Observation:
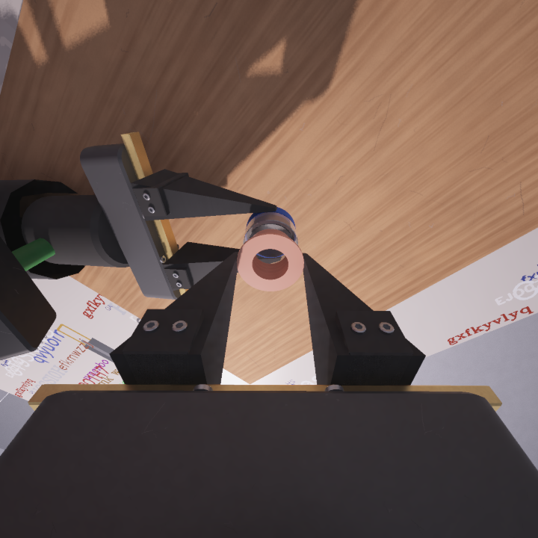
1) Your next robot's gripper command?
It's lined up and straight, so guide it straight in.
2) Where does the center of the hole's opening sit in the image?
[270, 245]
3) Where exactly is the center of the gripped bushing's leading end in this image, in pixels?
[270, 249]
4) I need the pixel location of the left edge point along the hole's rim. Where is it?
[248, 245]
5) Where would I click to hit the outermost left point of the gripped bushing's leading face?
[248, 249]
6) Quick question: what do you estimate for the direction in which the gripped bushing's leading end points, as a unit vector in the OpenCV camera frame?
[0.00, -0.55, 0.84]
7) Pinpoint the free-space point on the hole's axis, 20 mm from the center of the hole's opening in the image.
[270, 263]
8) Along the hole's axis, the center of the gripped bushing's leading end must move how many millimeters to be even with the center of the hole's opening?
4.1 mm
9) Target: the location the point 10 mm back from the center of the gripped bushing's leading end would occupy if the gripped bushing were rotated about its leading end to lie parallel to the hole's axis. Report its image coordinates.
[270, 258]
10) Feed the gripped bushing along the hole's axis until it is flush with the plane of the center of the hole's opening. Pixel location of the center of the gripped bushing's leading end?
[270, 246]
